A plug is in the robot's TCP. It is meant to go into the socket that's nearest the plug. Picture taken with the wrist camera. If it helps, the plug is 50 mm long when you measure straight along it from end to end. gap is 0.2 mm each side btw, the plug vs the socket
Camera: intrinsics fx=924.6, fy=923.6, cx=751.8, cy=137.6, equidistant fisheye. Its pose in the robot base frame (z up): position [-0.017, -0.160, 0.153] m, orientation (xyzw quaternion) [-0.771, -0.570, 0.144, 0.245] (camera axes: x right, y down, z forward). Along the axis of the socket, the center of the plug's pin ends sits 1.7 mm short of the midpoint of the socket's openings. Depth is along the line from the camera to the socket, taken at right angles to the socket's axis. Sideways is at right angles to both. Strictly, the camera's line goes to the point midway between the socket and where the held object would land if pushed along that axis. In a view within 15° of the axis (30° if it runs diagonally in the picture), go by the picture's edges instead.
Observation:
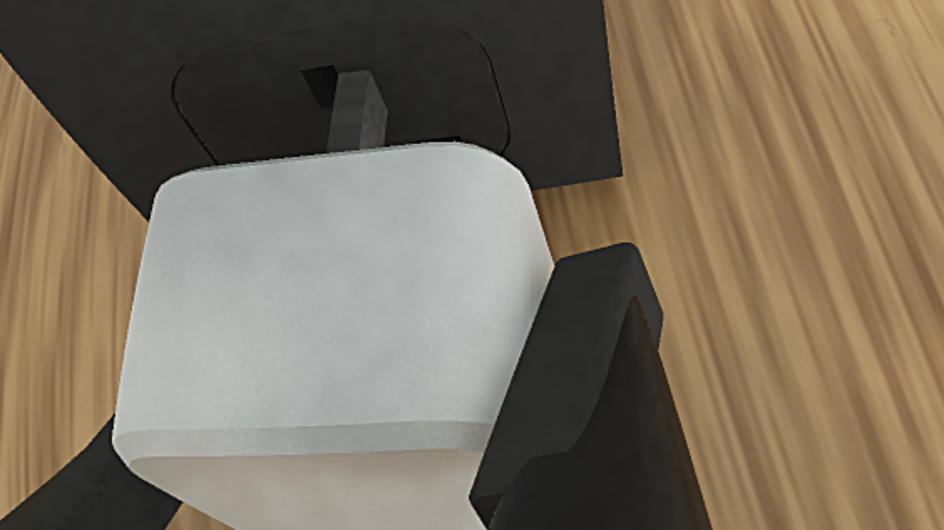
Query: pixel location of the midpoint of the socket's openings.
(344, 121)
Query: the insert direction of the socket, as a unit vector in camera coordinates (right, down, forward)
[-0.22, -0.83, 0.52]
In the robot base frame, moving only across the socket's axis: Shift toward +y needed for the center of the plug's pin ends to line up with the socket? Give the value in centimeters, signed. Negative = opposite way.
-0.51
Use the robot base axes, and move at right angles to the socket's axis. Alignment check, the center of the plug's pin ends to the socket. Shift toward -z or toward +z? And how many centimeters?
0.00 cm
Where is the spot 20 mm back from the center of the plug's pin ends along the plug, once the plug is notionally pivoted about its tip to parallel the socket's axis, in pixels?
(382, 264)
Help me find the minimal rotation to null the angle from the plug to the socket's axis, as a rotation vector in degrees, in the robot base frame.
[0, 3, 4]
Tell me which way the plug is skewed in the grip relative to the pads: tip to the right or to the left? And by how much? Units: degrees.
1 deg right
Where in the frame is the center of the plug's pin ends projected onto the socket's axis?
(344, 131)
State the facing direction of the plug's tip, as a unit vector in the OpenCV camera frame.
[-0.15, -0.80, 0.58]
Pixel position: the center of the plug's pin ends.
(381, 125)
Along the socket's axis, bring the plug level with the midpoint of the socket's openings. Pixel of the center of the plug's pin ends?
(381, 115)
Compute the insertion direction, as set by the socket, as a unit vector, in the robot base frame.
[-1.00, 0.09, 0.00]
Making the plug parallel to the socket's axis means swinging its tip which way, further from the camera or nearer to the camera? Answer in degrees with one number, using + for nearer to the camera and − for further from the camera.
2
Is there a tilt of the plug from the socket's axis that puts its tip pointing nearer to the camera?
no
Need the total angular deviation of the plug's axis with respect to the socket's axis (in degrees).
5
